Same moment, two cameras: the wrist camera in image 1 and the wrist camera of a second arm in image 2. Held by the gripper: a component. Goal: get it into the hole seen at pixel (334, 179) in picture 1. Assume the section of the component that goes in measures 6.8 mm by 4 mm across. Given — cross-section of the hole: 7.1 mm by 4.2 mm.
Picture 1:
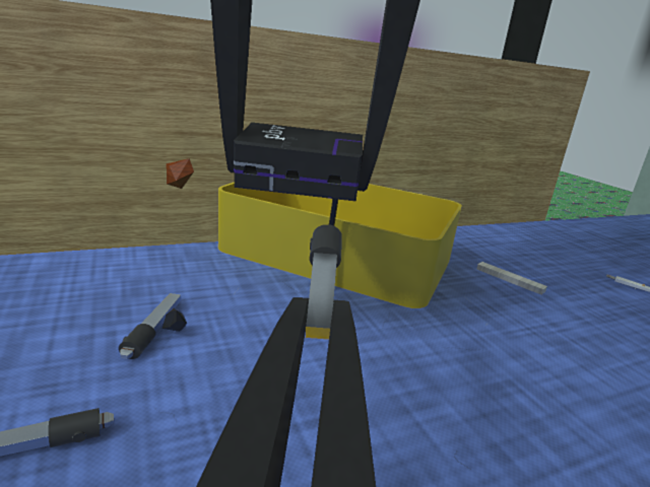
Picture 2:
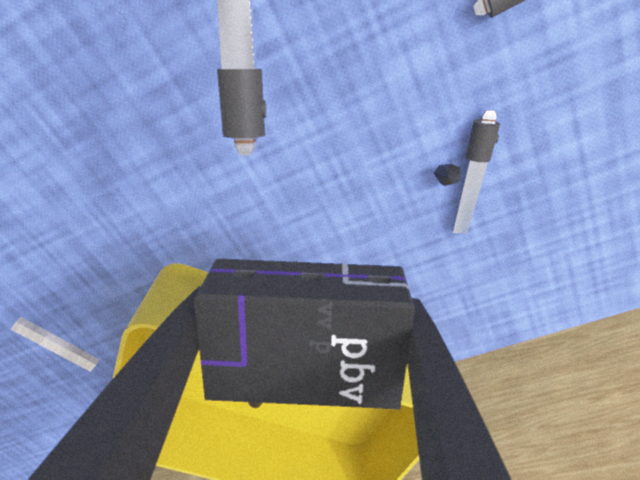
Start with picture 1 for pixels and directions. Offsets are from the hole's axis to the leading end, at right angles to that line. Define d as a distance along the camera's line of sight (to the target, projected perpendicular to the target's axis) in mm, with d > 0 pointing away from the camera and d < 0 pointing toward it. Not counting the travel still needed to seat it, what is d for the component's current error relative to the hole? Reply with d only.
10.5
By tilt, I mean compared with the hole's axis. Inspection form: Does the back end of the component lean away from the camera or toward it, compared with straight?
The back end leans 2° away from the camera.
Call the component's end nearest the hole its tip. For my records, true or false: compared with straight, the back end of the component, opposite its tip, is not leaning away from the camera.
False
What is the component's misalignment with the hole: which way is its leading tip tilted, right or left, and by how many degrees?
Left, 2 degrees
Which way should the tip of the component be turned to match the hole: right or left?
Right
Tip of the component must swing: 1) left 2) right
2
